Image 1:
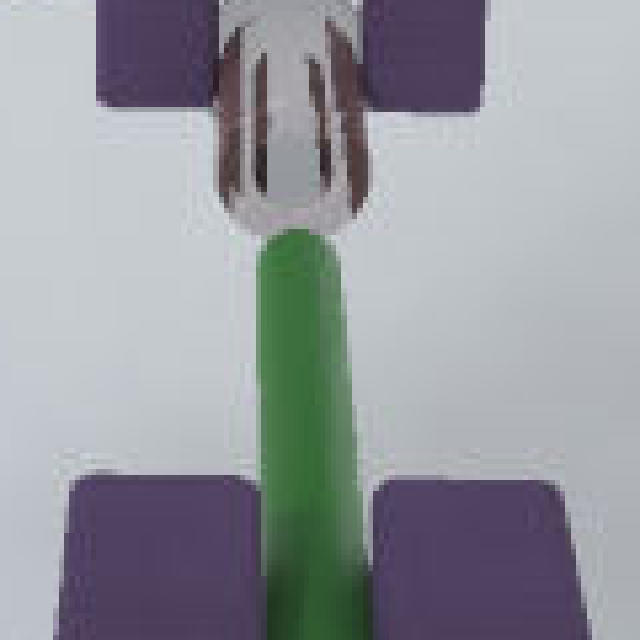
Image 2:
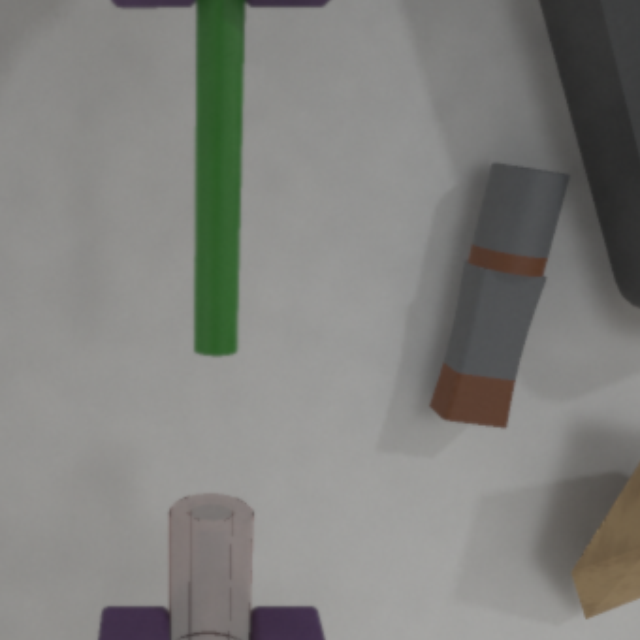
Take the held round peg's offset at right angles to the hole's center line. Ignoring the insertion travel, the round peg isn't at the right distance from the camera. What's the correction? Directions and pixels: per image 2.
Move it farther from the camera.

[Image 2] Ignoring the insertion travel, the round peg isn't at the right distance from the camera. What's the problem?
It's too close to the camera.
